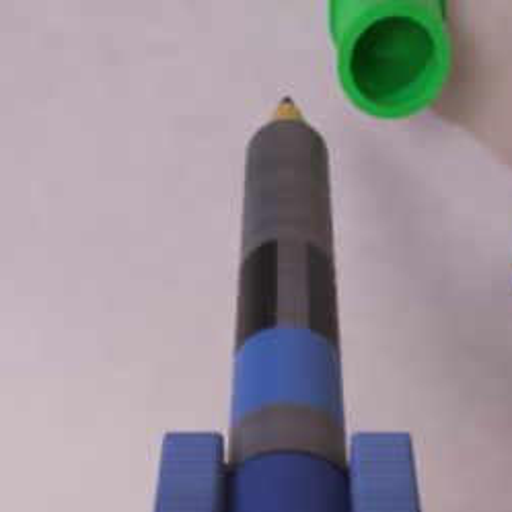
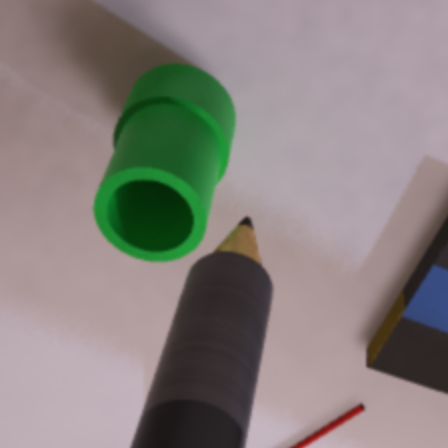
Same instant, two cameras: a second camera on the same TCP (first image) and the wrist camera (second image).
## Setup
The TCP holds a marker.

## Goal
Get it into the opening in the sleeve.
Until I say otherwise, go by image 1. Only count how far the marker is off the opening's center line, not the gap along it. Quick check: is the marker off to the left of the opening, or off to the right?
It's off to the left.
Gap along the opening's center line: 10.6 mm
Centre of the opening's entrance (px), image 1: [393, 62]
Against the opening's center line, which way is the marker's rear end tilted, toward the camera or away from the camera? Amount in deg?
3° away
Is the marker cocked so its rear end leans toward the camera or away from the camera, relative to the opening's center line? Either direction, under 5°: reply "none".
none
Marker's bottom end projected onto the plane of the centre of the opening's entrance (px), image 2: [251, 195]
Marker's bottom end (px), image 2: [247, 219]
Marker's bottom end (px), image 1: [287, 99]
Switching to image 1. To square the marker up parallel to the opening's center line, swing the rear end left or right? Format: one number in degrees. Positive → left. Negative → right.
2
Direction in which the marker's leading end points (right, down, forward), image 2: [-0.01, -0.60, 0.80]
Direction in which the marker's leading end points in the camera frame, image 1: [0.00, -0.75, 0.67]
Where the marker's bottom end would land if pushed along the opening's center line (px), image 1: [288, 82]
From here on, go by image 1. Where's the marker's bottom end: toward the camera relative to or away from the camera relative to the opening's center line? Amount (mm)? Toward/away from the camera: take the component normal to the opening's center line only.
3.3 mm away
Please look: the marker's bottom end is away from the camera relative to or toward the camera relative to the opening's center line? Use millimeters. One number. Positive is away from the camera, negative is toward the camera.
3.3
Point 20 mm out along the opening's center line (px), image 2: [135, 265]
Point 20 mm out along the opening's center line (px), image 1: [397, 96]
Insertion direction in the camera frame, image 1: [0.04, -0.71, 0.71]
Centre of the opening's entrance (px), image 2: [150, 216]
